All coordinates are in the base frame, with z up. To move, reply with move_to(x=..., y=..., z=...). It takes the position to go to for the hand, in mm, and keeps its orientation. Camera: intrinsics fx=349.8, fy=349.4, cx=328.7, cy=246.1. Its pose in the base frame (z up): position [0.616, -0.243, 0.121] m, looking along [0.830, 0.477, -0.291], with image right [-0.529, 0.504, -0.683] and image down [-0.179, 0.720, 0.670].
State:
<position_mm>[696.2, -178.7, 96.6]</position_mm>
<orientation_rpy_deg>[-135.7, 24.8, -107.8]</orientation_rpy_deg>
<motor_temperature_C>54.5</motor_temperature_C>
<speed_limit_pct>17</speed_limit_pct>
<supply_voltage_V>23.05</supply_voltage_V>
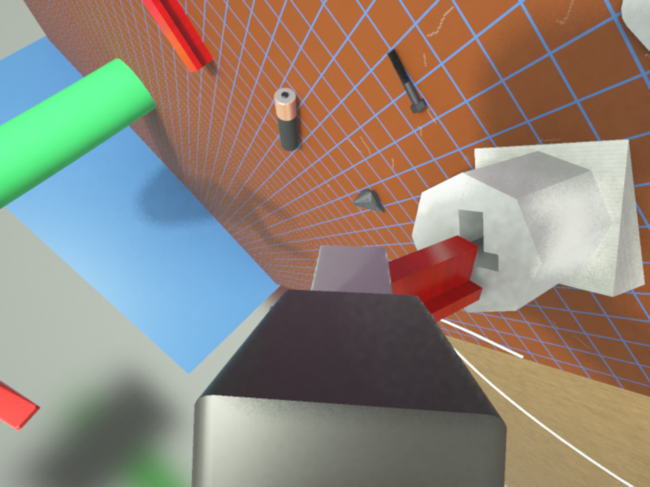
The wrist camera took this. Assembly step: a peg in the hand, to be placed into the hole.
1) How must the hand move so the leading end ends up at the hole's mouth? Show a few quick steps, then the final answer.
Now at [696.2, -178.7, 96.6]
Move by [-0.4, -5.0, -7.5]
x: 696.2 - 0.4 = 695.8
y: -178.7 - 5.0 = -183.7
z: 96.6 - 7.5 = 89.1
So: move_to(x=695.8, y=-183.7, z=89.1)

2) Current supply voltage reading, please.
23.05 V
